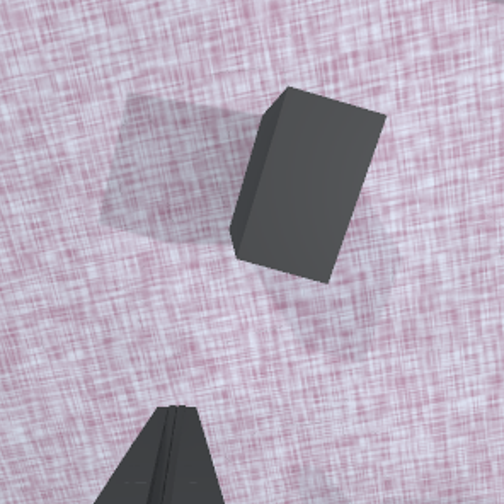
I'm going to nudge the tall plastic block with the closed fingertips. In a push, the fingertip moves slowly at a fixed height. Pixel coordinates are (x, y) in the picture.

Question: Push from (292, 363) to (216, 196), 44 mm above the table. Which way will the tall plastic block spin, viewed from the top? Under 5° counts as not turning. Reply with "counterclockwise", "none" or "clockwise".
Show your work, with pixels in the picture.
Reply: In the picture, it goes mostly up.
The center of mass is at (289, 185). Projected to the push's height, it's at (294, 186).
The push's line passes left of the center of mass.
Pushing up, left of the center of mass, turns it clockwise.
Answer: clockwise
